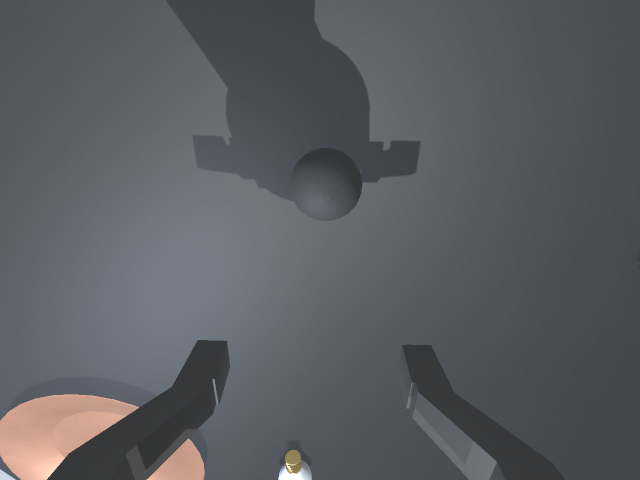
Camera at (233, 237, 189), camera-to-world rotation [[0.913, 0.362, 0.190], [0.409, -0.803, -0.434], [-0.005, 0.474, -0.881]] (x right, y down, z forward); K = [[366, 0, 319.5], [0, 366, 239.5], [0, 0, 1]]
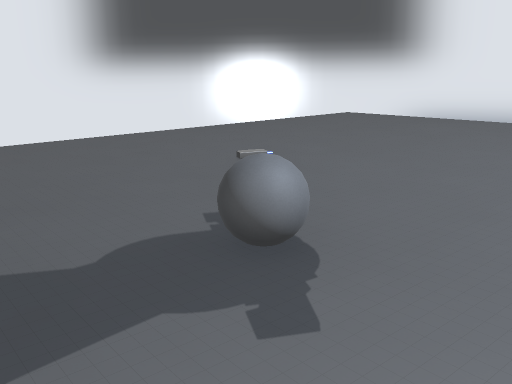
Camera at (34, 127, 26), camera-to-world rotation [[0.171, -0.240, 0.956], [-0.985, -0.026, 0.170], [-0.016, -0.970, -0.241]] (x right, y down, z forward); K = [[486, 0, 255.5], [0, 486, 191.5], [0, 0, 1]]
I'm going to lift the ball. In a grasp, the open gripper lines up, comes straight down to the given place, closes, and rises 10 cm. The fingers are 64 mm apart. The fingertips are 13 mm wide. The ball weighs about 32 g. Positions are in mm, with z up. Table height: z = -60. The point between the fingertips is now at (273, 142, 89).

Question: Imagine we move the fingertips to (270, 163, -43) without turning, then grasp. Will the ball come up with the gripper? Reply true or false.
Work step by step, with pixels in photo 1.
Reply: Open fingertips: (278, 183) and (375, 185)
Their height above the table: 17 mm
Way in: clear.
The fingers overlap it by 30 mm from their tips.
Width at the pads: 46 mm
Once gripped, the pads press on it head-on.
Weight: about 32 g
Center of mass: (325, 185), 2 mm horizontally from the middle of where it's gripped
The pads can hold that.
Answer: true

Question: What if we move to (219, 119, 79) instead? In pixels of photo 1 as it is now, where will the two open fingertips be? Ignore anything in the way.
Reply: (87, 333) and (248, 337)

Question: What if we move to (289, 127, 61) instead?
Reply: (265, 341) and (402, 344)

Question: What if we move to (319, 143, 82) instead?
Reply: (341, 374) and (496, 378)

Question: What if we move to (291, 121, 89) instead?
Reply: (255, 401) and (411, 405)
